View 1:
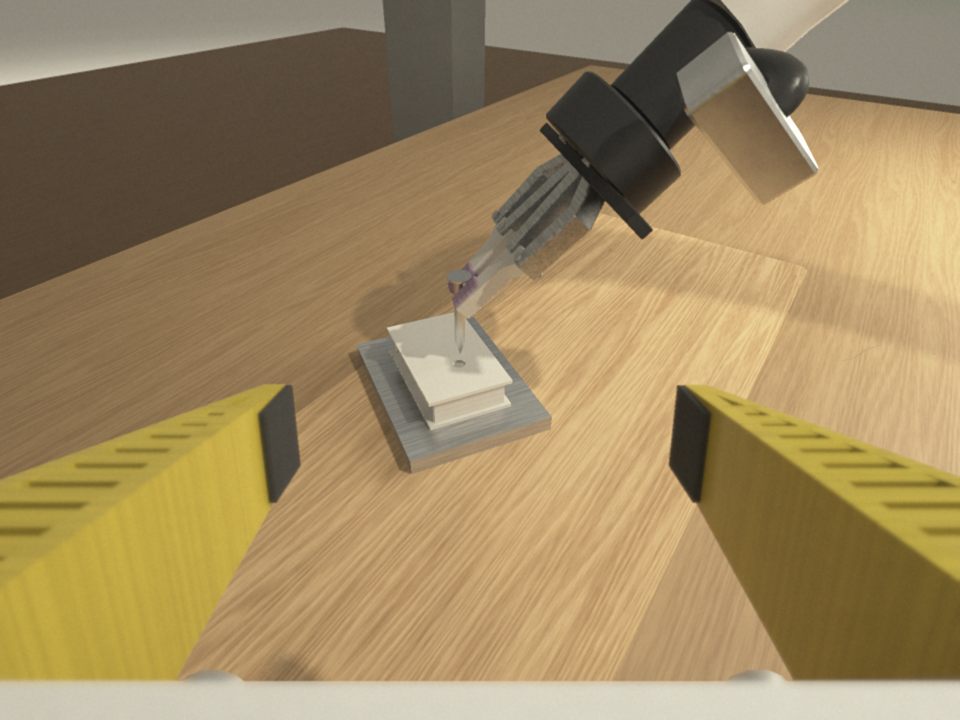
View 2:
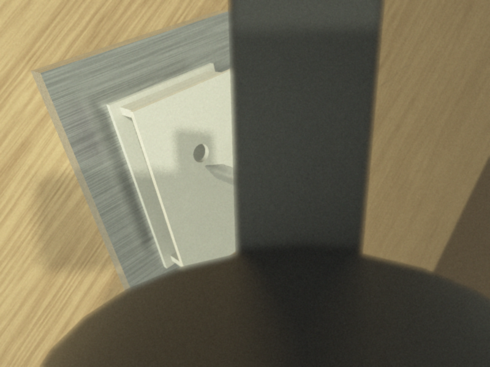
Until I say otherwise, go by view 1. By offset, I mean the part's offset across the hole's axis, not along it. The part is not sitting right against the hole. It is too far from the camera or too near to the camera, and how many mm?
Too far from the camera, by 4.0 mm.

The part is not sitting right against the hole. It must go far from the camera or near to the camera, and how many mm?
Near to the camera, by 4.0 mm.

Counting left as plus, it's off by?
-0.8 mm

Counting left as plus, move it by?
0.8 mm

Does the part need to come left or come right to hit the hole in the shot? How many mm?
Left, 0.8 mm
